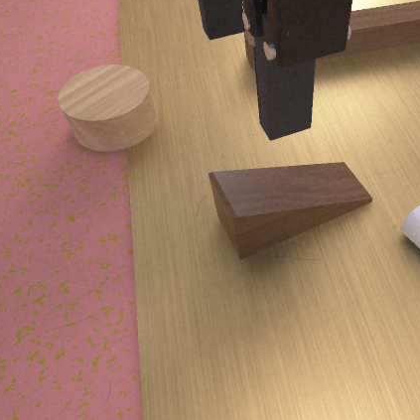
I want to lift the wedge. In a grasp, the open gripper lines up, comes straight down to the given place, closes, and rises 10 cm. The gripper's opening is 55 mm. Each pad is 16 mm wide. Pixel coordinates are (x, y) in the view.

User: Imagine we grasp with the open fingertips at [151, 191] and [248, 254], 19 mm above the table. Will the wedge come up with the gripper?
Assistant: No.
